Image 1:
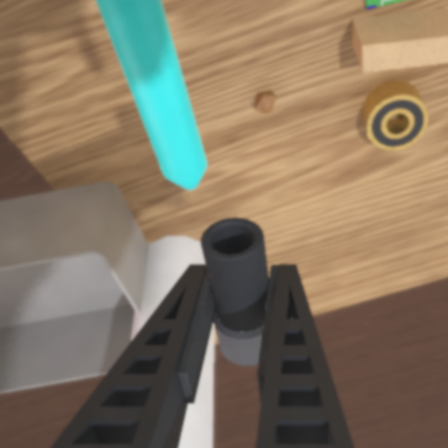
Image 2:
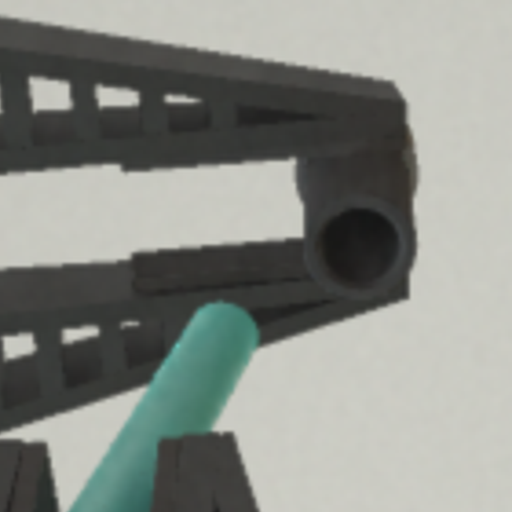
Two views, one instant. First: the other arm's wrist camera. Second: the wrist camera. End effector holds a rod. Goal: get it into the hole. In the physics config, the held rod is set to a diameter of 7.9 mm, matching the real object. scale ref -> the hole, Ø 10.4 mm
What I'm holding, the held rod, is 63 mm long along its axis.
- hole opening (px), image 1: (232, 237)
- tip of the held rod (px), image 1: (190, 184)
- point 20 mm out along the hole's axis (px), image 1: (219, 167)
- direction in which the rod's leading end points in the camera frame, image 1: [0.01, 0.51, 0.86]
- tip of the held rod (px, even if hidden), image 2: (233, 318)
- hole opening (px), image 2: (360, 247)
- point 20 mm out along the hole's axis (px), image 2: (363, 308)
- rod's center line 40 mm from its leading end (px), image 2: (136, 482)
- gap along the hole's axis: 27.2 mm
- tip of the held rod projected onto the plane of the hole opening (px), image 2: (244, 235)
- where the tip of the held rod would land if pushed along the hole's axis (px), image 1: (213, 283)
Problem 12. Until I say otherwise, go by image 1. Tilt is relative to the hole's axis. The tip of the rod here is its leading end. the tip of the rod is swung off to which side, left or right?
right
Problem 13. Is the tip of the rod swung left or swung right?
It's swung right.
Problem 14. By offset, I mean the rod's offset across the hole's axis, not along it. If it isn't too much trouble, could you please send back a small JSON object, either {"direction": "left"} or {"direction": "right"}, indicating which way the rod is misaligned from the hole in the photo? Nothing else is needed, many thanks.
{"direction": "left"}
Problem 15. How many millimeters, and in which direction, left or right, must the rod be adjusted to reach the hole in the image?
6.1 mm, right
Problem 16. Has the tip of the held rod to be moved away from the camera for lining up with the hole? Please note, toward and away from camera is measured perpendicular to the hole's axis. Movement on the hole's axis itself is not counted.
yes
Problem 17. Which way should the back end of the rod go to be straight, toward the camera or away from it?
Away from the camera, by 10°.
